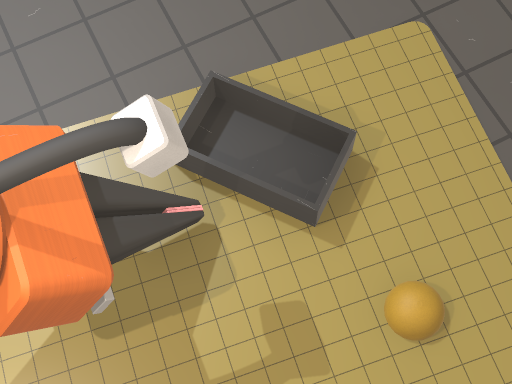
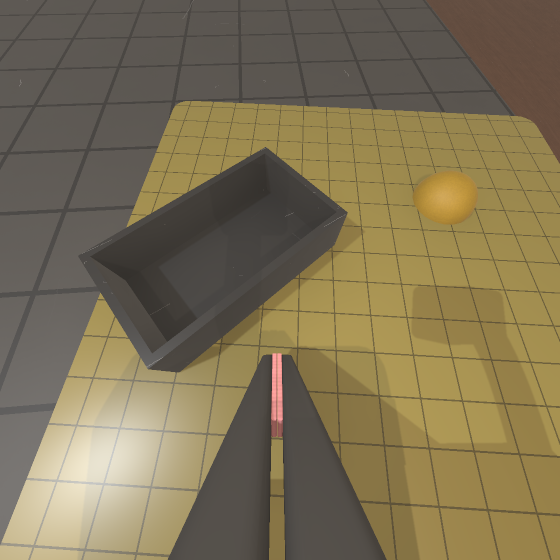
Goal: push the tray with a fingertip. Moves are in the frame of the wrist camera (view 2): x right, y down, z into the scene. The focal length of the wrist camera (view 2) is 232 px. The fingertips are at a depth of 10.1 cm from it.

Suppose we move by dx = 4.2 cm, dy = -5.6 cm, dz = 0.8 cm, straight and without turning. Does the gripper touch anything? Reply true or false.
false

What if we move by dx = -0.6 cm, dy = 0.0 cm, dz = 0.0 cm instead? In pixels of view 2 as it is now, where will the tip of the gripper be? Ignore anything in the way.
(263, 361)
